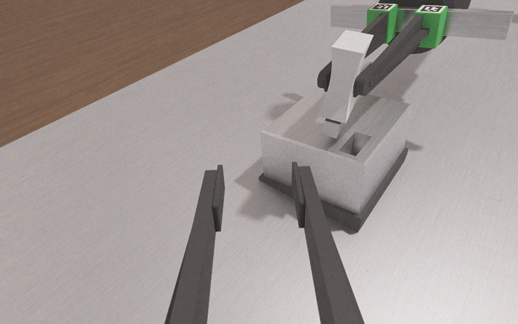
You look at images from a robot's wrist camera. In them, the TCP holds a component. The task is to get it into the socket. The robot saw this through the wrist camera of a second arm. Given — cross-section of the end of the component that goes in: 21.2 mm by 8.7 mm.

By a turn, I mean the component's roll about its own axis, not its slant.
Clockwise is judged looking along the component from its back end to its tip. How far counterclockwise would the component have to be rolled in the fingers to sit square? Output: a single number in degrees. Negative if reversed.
-14
